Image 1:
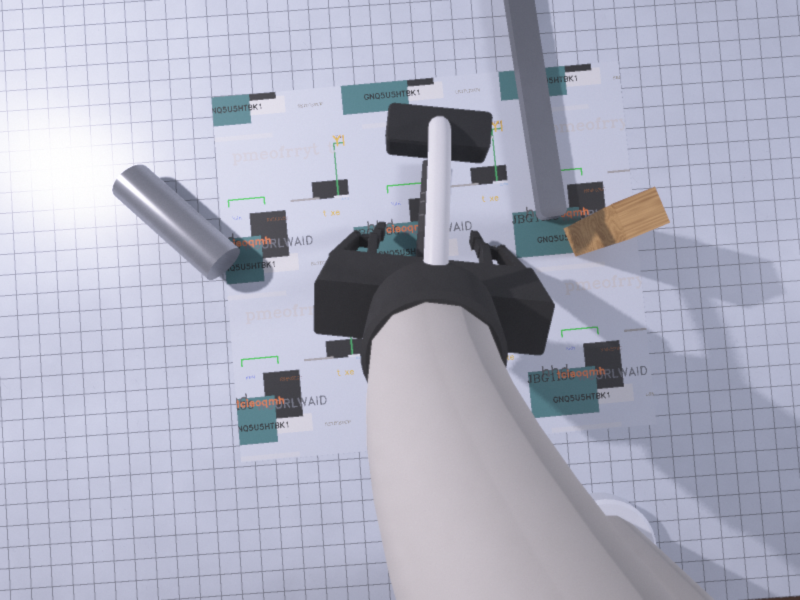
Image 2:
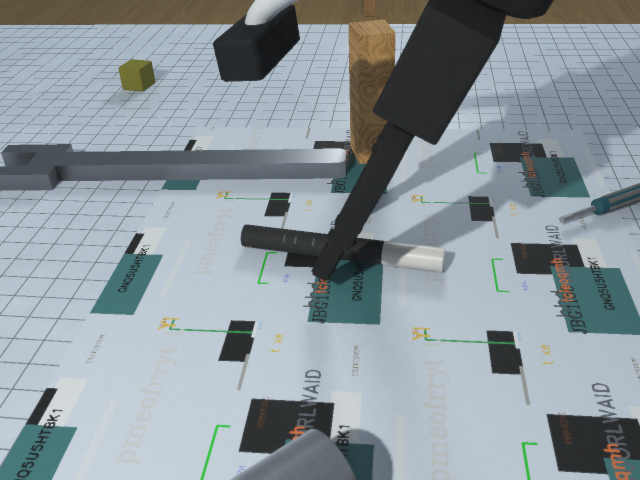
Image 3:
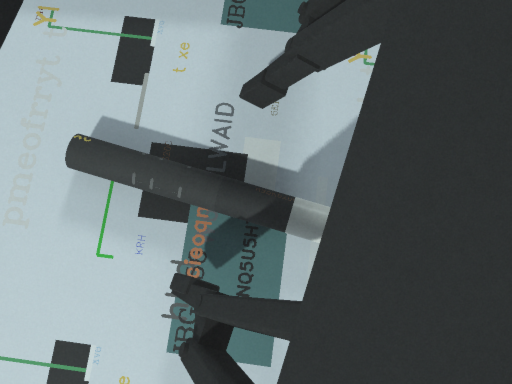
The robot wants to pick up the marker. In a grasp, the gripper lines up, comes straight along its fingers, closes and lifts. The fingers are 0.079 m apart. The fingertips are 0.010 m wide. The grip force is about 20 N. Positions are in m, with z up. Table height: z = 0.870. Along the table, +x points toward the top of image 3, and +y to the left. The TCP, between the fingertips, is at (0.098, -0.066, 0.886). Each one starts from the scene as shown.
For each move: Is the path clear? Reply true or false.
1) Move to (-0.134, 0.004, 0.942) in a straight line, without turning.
true
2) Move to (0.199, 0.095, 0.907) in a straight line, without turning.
true
